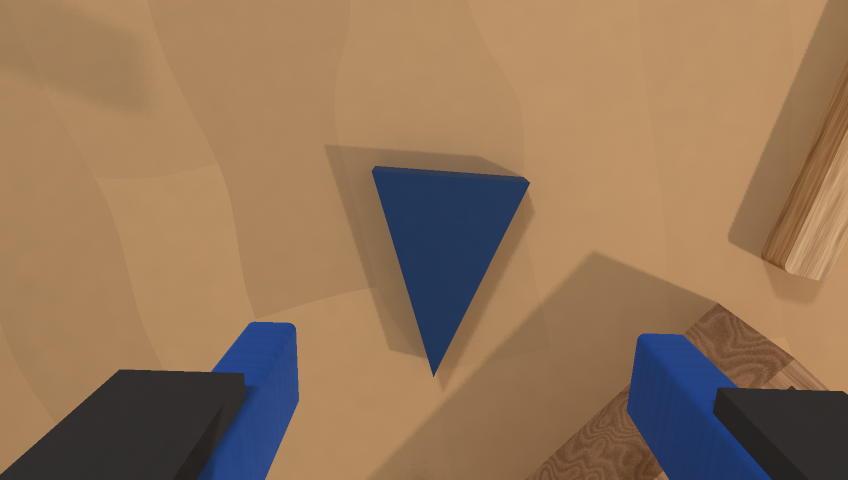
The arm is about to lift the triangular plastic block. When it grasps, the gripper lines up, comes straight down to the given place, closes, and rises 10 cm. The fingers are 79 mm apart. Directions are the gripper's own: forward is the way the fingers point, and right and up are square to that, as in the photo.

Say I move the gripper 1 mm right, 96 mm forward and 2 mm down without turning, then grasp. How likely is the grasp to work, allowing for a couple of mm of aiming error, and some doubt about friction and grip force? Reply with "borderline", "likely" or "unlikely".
borderline

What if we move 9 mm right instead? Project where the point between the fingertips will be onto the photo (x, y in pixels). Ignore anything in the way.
(501, 370)

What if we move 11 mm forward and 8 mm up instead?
(463, 320)
